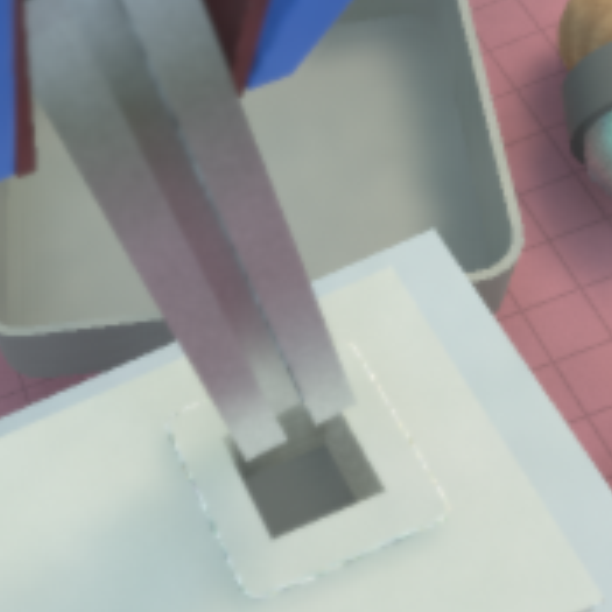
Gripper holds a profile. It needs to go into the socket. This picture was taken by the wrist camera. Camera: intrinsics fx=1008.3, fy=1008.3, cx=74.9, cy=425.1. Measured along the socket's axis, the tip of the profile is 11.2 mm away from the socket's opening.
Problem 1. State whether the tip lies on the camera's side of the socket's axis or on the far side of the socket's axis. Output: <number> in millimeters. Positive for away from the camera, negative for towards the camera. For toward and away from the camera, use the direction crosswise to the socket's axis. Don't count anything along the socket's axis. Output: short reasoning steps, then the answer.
Tip at (277, 391), socket at (301, 463)
Gap along the axis ≈ 11.2 mm
Pushed straight in, it lands at (278, 425)
Its miss has a component of 38.2 px away from the camera
Scale that way ≈ 6.81 px/mm
Offset = 38.2 / 6.81 = 5.6 mm
Answer: 5.6
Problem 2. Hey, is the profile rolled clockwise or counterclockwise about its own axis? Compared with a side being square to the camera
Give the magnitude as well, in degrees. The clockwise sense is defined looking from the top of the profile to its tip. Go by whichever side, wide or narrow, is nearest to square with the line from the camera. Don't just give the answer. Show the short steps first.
Across its tip, its midline runs from (224, 418) to (330, 362)
Square to the camera, that would run from (223, 416) to (331, 365)
So it's rolled about 3° counterclockwise
Answer: 3 deg counterclockwise
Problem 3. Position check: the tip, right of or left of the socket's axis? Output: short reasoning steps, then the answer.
Tip at (277, 391), socket at (301, 463)
Gap along the axis ≈ 11.2 mm
Pushed straight in, it lands at (278, 425)
Its miss has a component of 21.8 px left
Scale that way ≈ 7.51 px/mm
Offset = 21.8 / 7.51 = 2.9 mm
Answer: left
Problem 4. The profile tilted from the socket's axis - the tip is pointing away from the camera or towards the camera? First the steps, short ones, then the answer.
Tip at (277, 391)
50 mm back along its center line: (128, 85)
If it were straight, that would be at (265, 136)
The difference has a component of 81.2 px away from the camera
At about 9.19 px/mm, that's 81.2 / 9.19 = 8.8 mm
Its top leans asin(8.8 / 50) = 10° that way, so its tip points towards the camera
Answer: towards
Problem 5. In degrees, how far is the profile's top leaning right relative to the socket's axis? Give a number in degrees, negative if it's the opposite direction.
-14
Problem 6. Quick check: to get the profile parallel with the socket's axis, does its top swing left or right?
right
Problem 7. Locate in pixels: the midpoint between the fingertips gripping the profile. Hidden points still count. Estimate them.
(111, 96)
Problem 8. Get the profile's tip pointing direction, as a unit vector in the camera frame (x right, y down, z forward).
[0.42, 0.53, 0.74]
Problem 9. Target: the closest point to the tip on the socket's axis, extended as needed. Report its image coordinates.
(301, 431)
